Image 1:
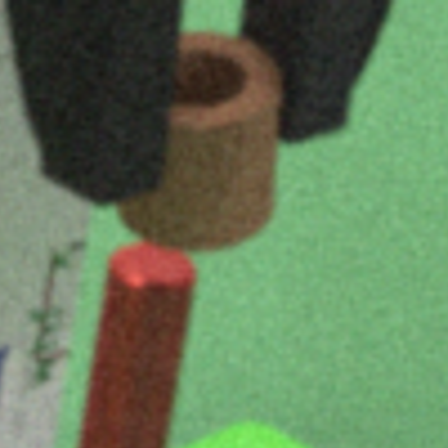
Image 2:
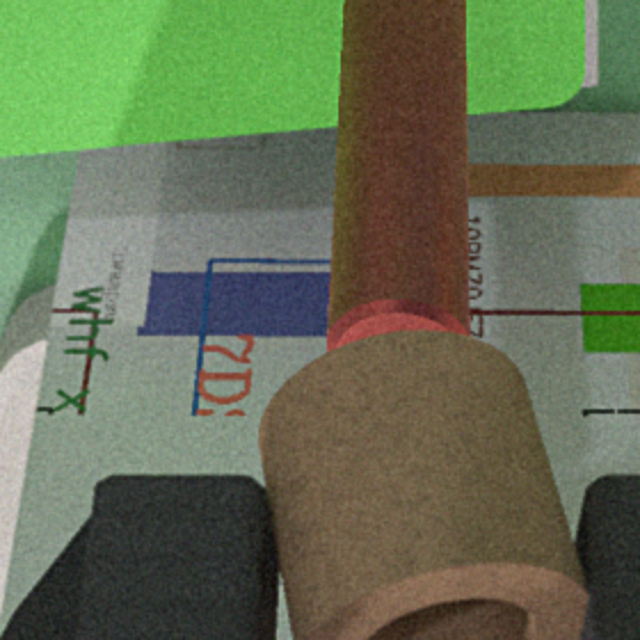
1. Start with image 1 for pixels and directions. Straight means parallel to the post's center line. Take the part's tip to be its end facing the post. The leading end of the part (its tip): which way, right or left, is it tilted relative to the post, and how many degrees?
Right, 7°

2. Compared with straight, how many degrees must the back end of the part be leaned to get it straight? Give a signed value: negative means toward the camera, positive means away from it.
+10°

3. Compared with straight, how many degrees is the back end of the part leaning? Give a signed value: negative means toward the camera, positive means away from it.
-10°

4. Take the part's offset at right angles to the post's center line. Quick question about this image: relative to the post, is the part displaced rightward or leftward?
It's displaced rightward.

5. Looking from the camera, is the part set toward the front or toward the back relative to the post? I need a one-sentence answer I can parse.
It is set toward the front.
